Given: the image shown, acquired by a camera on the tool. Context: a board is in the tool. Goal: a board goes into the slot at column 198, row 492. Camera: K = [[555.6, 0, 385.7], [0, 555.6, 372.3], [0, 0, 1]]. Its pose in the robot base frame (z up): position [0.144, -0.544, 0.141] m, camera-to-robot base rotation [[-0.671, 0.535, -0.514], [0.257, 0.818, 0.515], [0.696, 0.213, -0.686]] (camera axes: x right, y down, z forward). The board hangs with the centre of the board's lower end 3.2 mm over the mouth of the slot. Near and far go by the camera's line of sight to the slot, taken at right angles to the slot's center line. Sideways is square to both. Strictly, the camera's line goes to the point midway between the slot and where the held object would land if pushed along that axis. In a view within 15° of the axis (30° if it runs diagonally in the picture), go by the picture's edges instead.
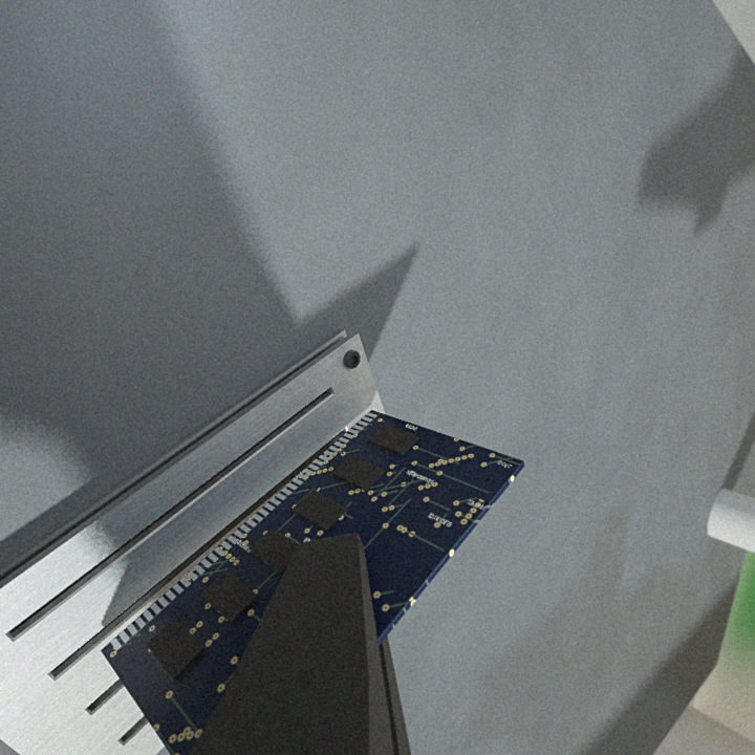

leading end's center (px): (258, 512)
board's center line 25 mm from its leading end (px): (318, 551)
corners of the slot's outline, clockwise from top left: (16, 626), (326, 391), (328, 397), (22, 632)
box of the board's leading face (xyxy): [109, 413, 367, 645]
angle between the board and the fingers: 47.8 degrees
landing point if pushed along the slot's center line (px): (252, 507)
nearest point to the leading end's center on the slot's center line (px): (205, 497)
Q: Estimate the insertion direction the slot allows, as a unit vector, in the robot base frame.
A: [0.00, 0.00, -1.00]
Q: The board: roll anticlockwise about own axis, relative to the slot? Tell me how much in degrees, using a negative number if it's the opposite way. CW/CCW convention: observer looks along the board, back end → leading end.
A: 1.0
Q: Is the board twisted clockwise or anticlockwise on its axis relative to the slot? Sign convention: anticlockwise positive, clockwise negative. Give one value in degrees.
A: 1.0
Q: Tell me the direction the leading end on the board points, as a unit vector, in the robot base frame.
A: [0.02, 0.02, -1.00]
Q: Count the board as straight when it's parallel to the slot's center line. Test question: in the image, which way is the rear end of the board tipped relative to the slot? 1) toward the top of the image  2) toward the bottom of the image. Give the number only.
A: 1
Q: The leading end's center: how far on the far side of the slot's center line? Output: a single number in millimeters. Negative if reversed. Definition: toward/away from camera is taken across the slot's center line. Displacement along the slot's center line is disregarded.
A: 16.3
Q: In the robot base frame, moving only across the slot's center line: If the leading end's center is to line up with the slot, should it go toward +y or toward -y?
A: -y
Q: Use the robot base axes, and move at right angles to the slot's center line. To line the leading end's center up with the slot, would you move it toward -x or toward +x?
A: +x
